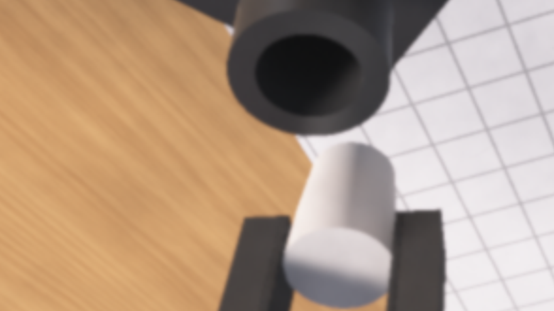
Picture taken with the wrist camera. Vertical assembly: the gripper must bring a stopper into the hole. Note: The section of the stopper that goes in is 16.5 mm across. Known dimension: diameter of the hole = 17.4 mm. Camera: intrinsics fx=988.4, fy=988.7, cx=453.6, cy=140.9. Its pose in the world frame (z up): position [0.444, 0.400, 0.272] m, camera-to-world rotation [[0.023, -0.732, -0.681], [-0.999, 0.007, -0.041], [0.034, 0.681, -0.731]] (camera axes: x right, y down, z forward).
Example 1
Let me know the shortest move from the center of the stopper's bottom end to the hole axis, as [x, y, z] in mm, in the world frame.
[20.1, 6.4, 0.0]

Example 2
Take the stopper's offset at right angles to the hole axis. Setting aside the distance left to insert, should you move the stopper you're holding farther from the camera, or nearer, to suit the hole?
Nearer
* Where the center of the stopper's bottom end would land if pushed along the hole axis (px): (354, 165)
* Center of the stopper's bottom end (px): (354, 174)

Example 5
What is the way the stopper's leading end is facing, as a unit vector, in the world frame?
[-0.10, -0.06, -0.99]
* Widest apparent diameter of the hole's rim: 109 px
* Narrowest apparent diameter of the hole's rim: 83 px
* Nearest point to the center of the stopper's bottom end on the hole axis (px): (308, 85)
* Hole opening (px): (309, 76)

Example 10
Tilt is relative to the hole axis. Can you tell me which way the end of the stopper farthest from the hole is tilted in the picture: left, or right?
Left
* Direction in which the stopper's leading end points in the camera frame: [0.02, -0.60, 0.80]
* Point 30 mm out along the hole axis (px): (293, 213)

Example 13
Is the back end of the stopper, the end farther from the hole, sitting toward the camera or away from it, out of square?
Toward the camera

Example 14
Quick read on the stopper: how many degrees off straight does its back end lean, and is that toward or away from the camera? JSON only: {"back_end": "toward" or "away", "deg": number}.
{"back_end": "toward", "deg": 5}
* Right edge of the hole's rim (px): (363, 81)
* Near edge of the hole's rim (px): (311, 33)

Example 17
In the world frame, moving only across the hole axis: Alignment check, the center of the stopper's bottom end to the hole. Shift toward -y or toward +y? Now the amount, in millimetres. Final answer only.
+y, 6.4 mm
